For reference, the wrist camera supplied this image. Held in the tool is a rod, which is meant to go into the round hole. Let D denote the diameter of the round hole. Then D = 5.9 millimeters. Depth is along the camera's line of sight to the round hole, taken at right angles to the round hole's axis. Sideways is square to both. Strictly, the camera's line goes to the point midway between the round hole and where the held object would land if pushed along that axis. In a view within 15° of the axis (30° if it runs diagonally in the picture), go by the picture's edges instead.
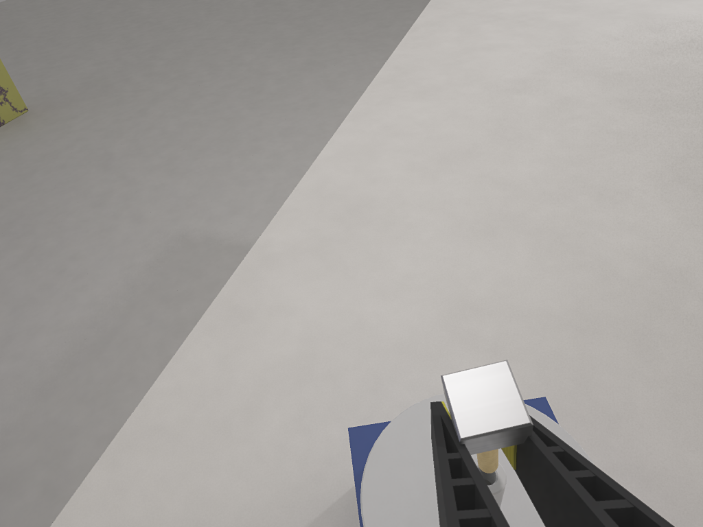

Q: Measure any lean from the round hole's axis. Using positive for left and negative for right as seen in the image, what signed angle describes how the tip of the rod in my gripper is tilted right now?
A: -3.9°

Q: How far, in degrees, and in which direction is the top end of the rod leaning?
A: 3.9° to the left

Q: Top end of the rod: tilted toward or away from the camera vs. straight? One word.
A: toward
